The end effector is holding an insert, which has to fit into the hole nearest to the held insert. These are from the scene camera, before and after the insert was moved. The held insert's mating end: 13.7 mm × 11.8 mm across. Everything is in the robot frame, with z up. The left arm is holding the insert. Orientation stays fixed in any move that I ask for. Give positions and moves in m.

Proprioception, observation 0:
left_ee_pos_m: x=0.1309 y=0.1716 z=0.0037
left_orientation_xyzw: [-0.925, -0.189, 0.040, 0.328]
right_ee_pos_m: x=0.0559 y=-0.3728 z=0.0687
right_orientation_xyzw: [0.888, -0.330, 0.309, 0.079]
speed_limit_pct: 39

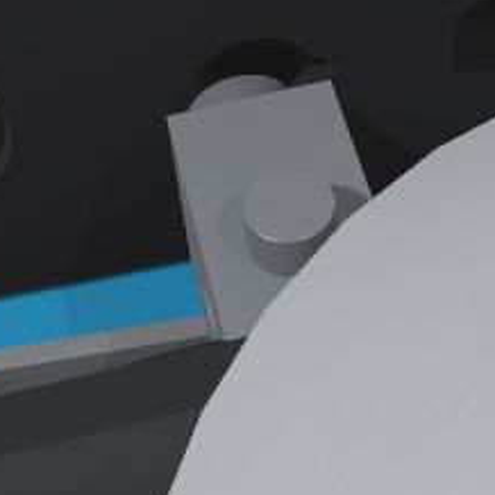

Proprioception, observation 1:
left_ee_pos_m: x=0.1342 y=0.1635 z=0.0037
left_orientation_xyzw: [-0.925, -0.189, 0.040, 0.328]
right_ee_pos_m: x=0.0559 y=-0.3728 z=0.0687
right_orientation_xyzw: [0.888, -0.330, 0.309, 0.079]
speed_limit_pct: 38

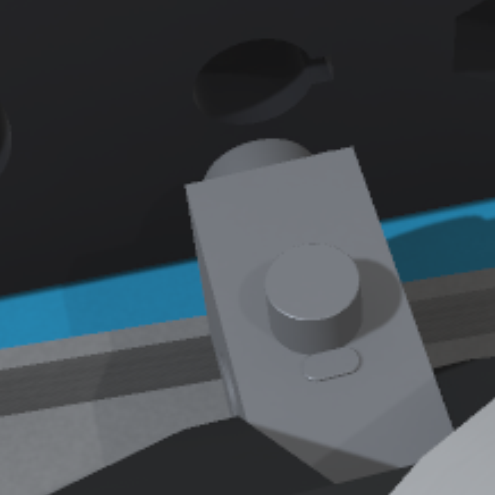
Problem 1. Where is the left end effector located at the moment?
x=0.1342 y=0.1635 z=0.0037

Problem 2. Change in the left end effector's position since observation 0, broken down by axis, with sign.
x=0.0033 y=-0.0081 z=0.0000

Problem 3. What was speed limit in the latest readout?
38%
